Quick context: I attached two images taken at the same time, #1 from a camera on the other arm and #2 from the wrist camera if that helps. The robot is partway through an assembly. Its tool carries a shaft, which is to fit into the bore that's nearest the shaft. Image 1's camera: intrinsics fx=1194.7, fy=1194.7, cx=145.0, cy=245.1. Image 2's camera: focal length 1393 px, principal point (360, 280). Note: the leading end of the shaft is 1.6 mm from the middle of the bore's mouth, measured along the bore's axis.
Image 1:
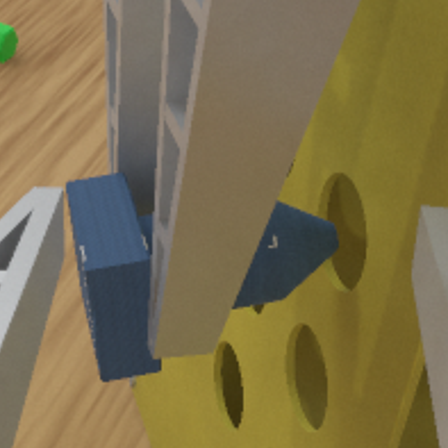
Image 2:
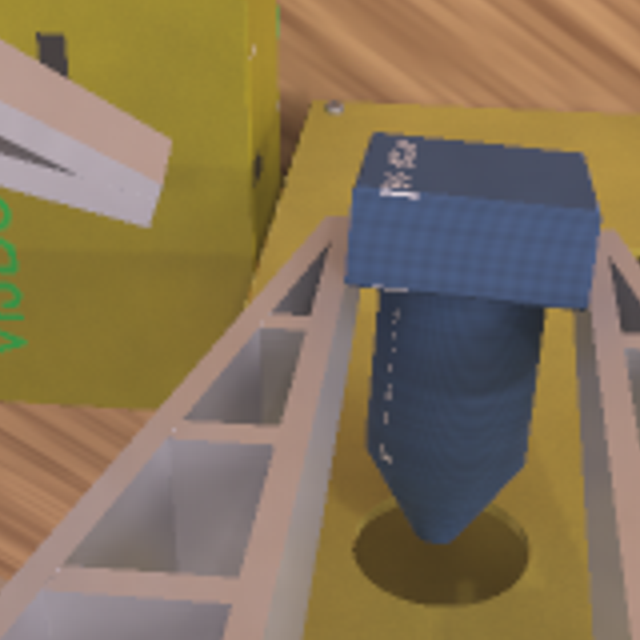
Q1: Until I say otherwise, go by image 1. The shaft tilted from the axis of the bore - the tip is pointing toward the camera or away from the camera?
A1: Toward
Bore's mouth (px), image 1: (340, 232)
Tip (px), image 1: (334, 236)
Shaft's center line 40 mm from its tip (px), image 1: (124, 274)
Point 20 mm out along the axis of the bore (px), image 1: (240, 239)
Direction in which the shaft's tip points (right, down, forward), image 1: [0.98, -0.17, 0.10]
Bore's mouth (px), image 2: (440, 545)
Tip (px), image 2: (435, 533)
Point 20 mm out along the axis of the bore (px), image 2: (447, 415)
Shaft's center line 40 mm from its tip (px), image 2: (470, 232)
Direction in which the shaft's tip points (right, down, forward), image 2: [-0.08, 0.94, 0.33]
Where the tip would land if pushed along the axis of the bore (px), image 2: (435, 542)
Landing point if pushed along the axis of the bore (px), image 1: (341, 236)

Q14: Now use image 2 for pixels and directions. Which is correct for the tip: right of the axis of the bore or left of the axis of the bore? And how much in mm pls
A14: Left, 0.7 mm

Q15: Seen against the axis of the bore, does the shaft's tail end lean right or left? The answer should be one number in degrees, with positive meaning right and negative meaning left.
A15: 3

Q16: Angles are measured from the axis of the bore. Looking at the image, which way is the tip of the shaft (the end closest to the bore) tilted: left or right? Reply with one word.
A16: left
